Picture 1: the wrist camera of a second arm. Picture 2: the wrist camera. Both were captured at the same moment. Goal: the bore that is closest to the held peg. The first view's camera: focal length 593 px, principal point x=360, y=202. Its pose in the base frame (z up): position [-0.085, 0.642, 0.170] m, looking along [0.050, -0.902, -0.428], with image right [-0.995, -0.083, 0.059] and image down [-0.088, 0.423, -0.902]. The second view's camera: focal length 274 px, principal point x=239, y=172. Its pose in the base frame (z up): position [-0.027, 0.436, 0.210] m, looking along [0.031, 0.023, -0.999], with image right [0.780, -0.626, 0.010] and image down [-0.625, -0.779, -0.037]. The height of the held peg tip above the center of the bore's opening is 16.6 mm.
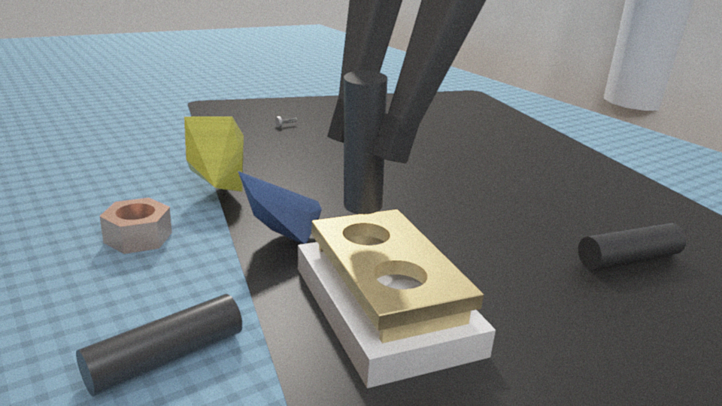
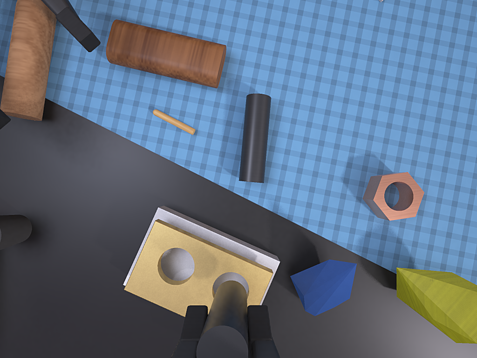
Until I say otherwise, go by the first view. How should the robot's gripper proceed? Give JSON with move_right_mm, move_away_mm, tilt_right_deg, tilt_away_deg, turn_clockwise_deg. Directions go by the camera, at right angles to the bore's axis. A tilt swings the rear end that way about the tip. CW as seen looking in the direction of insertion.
{"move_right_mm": 2.5, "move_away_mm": 1.7, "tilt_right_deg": 2, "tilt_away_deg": 5, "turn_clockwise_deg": 0}
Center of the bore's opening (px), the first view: x=366, y=233
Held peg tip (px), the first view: x=363, y=204
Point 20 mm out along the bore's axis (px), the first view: x=368, y=197
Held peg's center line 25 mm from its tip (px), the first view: x=364, y=157
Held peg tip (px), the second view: x=231, y=296
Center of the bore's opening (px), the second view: x=230, y=290
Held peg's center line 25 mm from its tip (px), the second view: x=228, y=313
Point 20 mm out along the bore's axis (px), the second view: x=229, y=304
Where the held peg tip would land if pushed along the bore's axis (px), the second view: x=231, y=286
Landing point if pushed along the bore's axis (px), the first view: x=361, y=235
